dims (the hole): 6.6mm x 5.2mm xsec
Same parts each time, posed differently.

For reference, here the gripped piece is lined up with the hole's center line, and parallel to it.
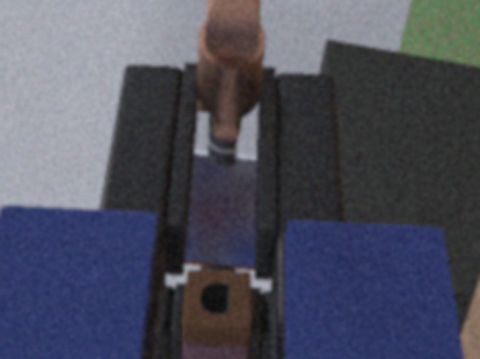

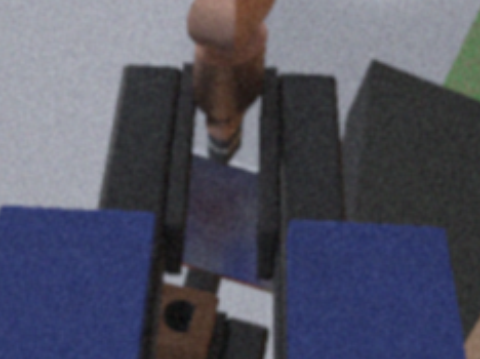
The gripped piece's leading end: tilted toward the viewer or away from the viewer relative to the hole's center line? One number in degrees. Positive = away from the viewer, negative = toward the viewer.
0
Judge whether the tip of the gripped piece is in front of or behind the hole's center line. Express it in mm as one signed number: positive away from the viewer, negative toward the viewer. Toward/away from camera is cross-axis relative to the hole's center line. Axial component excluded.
5.4
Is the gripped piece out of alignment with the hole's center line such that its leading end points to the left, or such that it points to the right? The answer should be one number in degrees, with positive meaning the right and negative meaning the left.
6
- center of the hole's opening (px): [181, 315]
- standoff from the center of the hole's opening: 43.7 mm

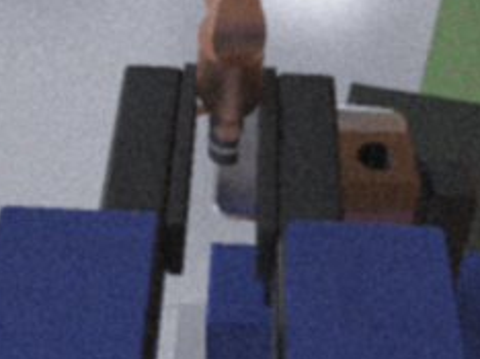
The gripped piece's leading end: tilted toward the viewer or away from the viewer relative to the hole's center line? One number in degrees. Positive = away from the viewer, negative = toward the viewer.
4
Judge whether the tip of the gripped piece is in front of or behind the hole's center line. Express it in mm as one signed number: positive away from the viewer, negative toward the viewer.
-7.1
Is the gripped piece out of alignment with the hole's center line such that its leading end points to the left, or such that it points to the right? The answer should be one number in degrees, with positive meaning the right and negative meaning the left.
-2
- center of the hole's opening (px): [377, 156]
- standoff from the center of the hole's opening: 4.1 mm

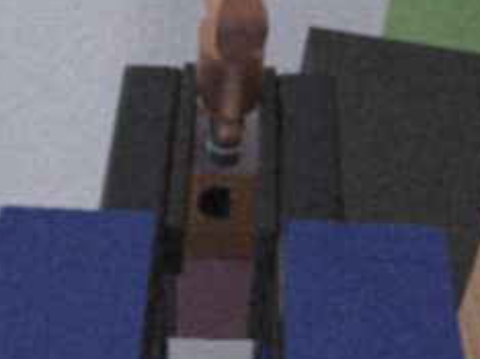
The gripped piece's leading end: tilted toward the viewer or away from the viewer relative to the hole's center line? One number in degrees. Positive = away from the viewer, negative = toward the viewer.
-2
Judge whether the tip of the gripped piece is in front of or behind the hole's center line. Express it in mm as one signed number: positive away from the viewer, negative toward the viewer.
3.3
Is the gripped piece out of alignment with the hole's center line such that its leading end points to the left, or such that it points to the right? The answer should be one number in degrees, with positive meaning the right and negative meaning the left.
0
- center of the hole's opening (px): [218, 202]
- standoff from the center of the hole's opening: 8.6 mm

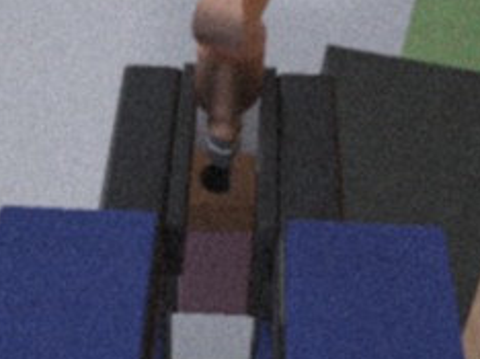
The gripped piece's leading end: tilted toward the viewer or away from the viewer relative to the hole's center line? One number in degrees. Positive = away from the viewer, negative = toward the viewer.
0
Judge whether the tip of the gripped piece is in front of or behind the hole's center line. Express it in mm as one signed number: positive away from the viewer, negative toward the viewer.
-4.5
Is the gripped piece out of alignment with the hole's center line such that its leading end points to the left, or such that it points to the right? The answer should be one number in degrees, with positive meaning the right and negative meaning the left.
0
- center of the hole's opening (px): [219, 178]
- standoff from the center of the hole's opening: 11.5 mm

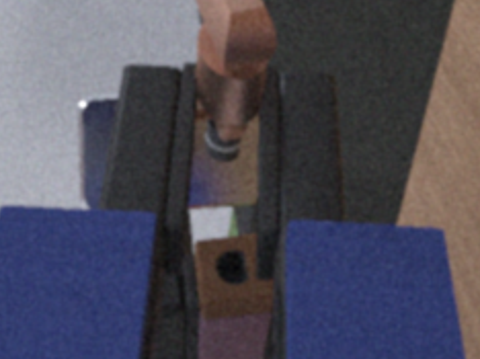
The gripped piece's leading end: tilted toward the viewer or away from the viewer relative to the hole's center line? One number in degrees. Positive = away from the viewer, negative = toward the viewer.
0
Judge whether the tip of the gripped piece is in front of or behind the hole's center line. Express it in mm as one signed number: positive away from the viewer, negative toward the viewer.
6.6
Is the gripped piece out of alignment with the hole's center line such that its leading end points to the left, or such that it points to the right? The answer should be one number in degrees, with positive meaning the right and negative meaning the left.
0
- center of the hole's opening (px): [234, 267]
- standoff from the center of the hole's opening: 27.3 mm

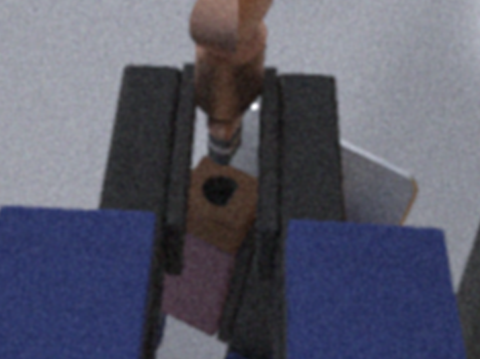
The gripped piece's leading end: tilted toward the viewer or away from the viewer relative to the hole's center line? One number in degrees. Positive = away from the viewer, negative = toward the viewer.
2
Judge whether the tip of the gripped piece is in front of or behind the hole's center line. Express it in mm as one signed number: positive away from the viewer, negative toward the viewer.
-2.1
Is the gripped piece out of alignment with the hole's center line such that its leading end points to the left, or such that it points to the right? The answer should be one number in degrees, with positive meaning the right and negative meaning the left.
6
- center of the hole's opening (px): [221, 190]
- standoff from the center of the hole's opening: 12.0 mm

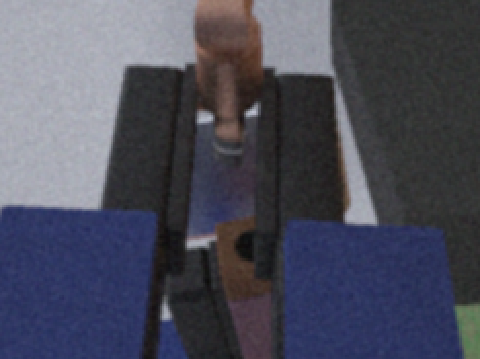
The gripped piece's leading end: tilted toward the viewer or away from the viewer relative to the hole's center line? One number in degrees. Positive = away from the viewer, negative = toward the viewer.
-3
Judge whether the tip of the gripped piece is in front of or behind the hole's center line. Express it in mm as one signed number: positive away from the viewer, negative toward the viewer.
1.3
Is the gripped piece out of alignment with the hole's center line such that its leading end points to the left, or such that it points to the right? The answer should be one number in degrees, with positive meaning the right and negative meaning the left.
-7
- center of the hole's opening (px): [253, 244]
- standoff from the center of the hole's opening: 24.2 mm
